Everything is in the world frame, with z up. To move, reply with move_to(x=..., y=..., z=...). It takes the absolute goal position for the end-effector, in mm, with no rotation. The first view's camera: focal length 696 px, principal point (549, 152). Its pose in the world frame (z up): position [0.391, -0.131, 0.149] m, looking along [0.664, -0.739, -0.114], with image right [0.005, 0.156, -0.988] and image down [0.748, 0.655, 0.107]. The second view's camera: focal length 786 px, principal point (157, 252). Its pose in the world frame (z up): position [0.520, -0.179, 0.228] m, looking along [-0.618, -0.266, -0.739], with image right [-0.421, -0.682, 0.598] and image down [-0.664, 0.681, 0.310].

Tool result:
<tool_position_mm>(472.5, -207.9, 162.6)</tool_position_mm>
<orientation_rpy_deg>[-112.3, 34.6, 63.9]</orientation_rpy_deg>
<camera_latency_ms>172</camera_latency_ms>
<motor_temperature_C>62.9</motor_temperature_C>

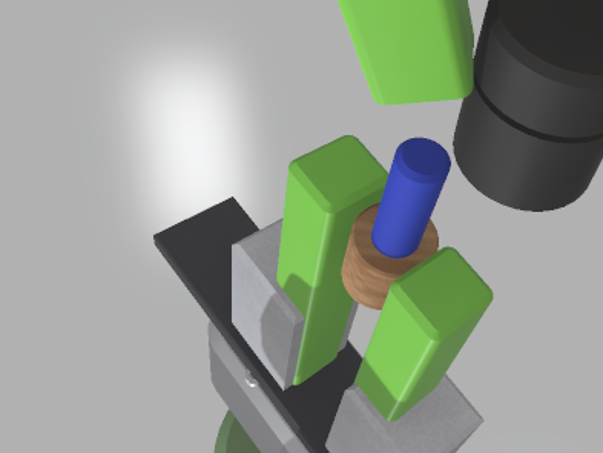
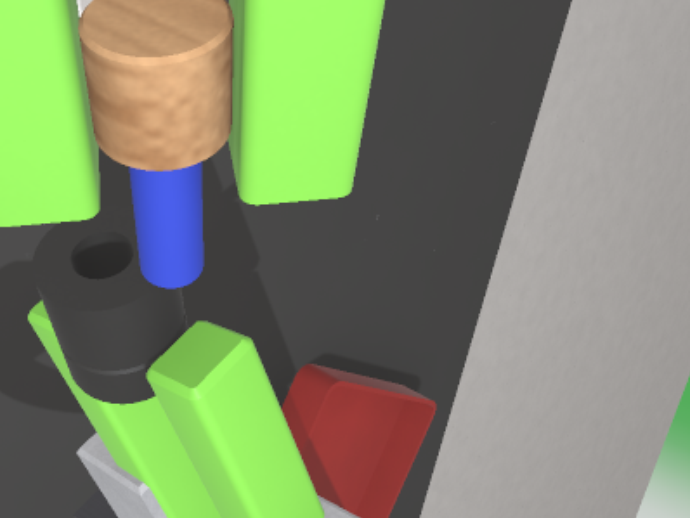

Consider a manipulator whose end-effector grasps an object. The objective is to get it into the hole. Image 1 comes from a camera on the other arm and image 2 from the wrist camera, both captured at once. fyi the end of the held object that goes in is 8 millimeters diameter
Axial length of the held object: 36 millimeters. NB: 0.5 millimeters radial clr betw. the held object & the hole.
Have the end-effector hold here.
move_to(x=472.5, y=-207.9, z=162.6)
